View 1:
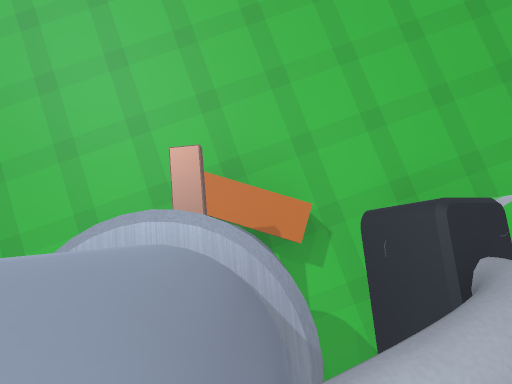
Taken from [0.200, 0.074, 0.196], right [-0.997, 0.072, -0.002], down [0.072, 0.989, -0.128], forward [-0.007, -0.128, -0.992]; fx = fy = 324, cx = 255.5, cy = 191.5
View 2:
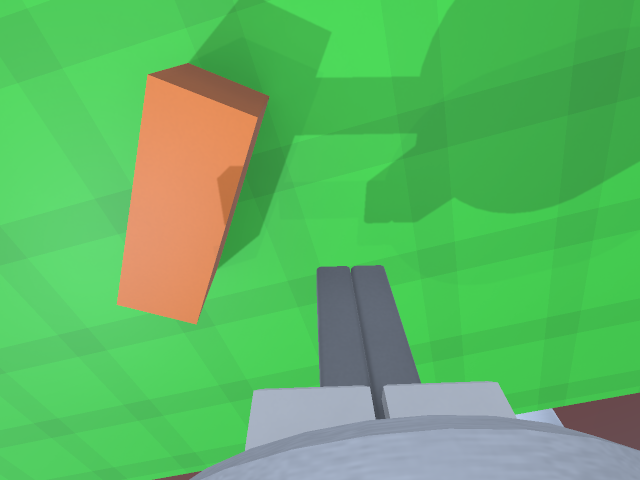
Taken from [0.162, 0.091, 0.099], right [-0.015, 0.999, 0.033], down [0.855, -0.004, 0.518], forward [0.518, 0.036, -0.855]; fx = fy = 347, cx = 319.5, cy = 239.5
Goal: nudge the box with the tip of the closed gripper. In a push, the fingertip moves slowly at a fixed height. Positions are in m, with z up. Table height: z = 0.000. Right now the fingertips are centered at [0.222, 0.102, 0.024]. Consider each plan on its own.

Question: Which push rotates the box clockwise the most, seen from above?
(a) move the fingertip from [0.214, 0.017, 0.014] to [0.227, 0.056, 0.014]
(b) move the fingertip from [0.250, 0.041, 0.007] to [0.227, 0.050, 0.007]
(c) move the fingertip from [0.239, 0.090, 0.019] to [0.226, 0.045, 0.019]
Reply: (c)

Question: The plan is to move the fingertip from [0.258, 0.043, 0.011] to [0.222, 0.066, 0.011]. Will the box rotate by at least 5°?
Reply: Yes

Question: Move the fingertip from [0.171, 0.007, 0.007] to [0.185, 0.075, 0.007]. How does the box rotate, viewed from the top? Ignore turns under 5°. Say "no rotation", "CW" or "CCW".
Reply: CW

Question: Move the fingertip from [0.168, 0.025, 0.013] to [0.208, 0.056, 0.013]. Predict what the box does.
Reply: It slides, and turns counterclockwise by about 20° (seen from above).

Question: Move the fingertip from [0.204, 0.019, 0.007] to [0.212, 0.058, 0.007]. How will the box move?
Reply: It slides, and turns counterclockwise by about 35° (seen from above).
